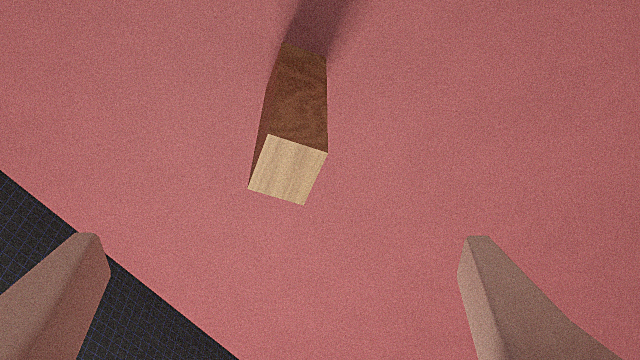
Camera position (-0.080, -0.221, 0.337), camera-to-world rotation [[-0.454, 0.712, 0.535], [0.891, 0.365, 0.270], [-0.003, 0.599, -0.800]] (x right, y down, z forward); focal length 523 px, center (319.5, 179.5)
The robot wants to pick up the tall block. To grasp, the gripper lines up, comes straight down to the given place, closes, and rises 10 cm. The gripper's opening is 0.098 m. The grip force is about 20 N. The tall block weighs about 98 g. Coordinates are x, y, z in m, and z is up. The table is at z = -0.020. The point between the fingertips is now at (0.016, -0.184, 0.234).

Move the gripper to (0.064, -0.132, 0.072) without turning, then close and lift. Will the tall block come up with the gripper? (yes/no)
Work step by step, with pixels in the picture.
Open fingertips: (263, 139) and (426, 140)
Their height above the table: 0.092 m
Way in: a finger hits the tall block at (250, 180).
Answer: no
